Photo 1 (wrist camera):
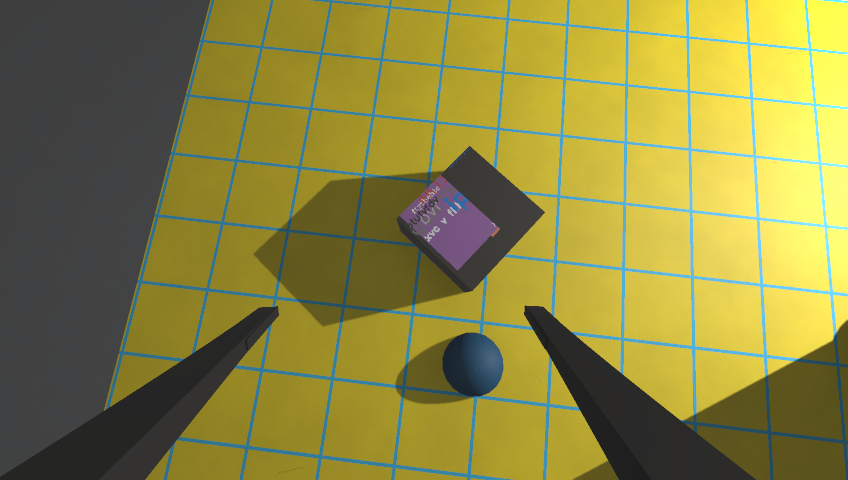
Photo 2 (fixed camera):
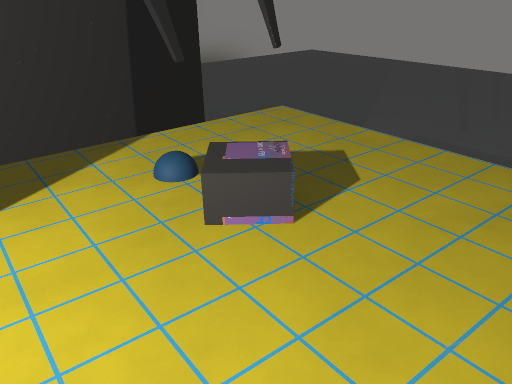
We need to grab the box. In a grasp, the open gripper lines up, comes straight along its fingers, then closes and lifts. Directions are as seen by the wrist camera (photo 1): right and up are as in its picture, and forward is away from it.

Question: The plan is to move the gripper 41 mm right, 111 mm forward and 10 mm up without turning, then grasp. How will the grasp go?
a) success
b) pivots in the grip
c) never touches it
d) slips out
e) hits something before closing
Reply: d

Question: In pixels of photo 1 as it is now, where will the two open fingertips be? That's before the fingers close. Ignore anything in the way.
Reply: (393, 267) and (536, 267)

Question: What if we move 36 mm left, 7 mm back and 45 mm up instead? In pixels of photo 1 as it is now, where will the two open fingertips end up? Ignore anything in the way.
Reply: (186, 207) and (443, 206)

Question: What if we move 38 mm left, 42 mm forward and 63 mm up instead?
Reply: (242, 184) and (435, 183)

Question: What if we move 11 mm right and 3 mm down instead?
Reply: (303, 317) and (548, 316)
